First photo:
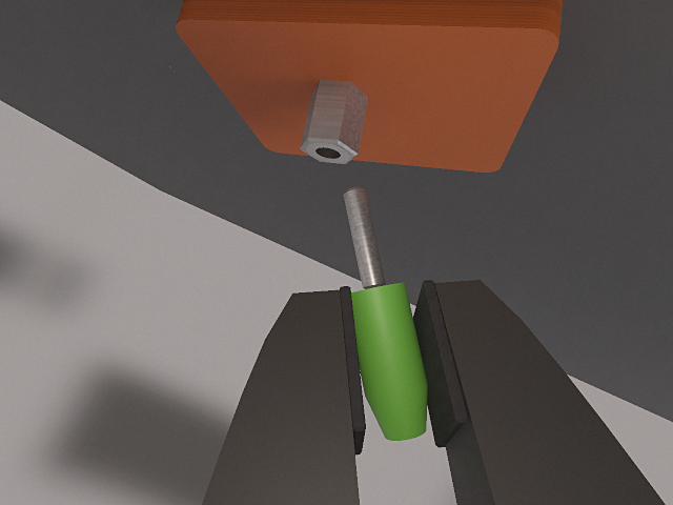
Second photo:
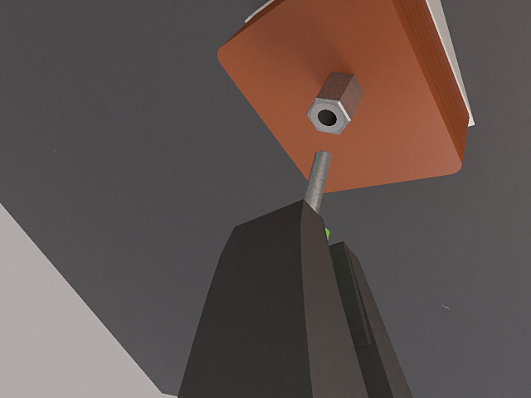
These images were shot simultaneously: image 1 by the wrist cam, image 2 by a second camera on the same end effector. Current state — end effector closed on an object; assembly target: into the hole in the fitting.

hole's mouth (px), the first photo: (328, 153)
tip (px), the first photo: (353, 189)
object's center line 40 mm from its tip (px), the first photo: (402, 420)
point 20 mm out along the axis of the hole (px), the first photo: (306, 261)
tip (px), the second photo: (323, 152)
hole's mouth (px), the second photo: (327, 117)
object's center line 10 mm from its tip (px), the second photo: (314, 192)
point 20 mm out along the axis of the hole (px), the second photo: (293, 178)
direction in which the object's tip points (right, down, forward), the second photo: [0.27, -0.93, 0.27]
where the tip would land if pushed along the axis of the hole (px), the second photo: (331, 137)
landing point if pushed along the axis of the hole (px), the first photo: (359, 160)
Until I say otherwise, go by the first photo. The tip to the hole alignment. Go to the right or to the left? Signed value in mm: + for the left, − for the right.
5.7
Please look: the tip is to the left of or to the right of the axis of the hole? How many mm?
right, 5.7 mm
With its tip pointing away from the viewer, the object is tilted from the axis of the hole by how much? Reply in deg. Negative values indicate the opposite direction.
-1.1
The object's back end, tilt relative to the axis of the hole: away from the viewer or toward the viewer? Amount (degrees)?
away, 1.1°
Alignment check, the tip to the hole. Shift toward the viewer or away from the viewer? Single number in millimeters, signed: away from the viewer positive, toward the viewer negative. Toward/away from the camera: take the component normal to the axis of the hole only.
-0.5
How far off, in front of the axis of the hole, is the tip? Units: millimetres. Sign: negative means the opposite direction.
-0.5
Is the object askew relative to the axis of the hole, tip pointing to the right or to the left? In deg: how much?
left, 21.7°
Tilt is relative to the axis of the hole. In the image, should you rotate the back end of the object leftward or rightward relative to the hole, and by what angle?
Leftward, 21.7°
